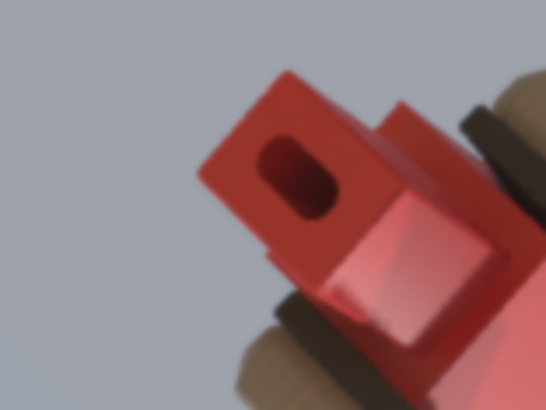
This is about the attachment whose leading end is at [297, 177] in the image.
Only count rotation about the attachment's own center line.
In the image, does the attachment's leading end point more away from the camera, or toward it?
toward
